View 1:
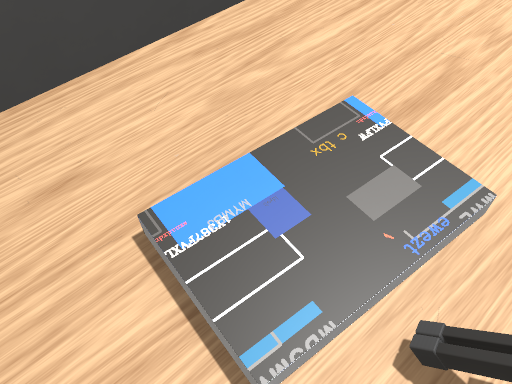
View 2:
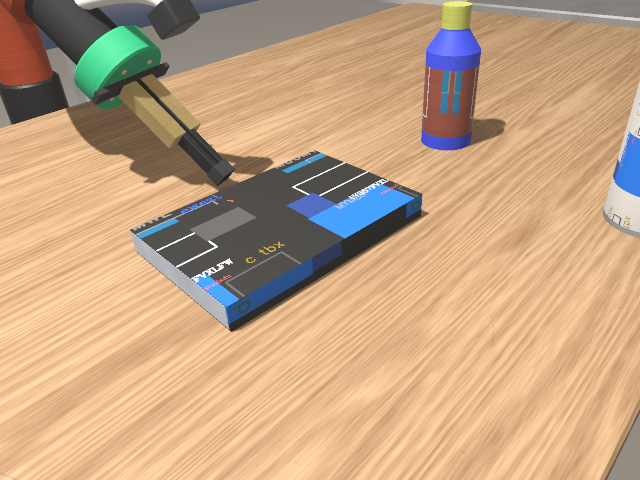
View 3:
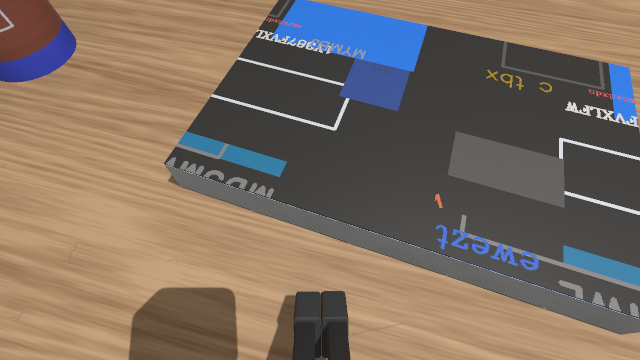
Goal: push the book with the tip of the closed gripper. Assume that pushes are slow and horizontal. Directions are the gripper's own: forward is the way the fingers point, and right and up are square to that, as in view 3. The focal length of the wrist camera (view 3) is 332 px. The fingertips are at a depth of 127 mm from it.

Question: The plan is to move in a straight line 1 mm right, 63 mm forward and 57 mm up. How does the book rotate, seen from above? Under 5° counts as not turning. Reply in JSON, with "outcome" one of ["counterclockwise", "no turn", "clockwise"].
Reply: {"outcome": "clockwise"}

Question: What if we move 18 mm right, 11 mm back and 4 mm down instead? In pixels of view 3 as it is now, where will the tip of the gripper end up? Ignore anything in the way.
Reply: (371, 339)

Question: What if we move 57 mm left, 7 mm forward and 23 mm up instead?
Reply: (170, 247)
